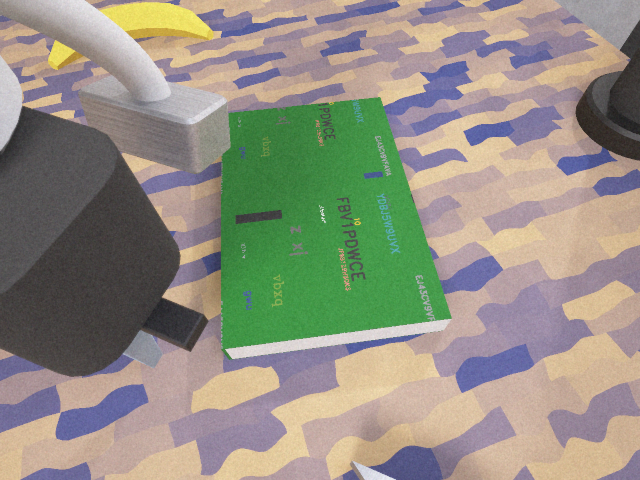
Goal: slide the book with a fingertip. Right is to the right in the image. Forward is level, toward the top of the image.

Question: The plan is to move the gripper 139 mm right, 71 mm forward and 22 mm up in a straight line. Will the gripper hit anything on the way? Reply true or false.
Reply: false
